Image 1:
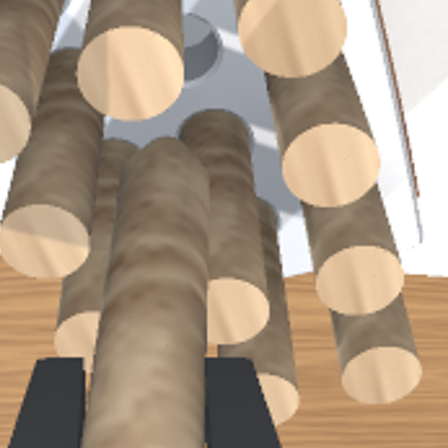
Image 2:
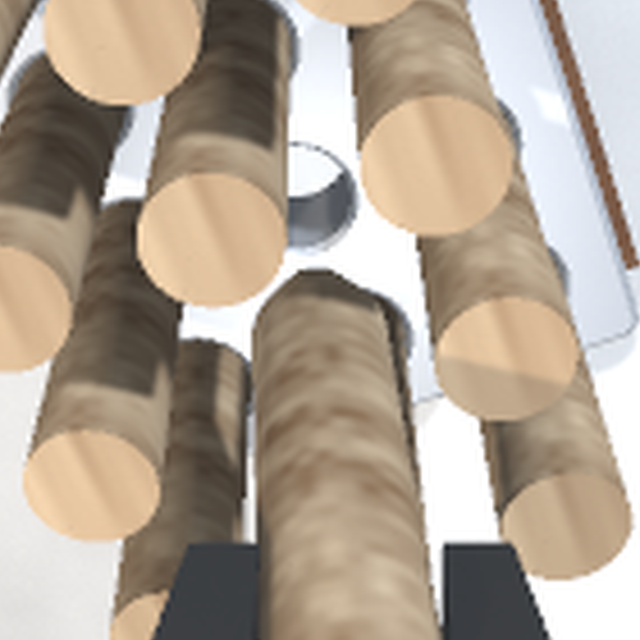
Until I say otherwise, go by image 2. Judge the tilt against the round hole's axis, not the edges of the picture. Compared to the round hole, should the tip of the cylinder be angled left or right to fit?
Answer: Right.

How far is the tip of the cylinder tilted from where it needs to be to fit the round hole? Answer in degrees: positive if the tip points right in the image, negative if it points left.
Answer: -2°

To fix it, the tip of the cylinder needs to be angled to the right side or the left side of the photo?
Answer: It needs to be angled to the right side.

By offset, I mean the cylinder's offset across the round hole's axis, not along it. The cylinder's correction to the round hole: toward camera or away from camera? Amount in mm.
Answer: Away from camera, 4.5 mm.

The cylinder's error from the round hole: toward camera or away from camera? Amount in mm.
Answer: Toward camera, 4.5 mm.

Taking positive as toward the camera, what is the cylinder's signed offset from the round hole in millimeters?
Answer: +4.5 mm

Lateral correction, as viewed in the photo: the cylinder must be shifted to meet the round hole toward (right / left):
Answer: Left

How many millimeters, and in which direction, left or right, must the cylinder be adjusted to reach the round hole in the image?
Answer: 2.7 mm, left

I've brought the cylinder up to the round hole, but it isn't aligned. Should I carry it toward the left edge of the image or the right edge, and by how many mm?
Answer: The left edge, 2.7 mm
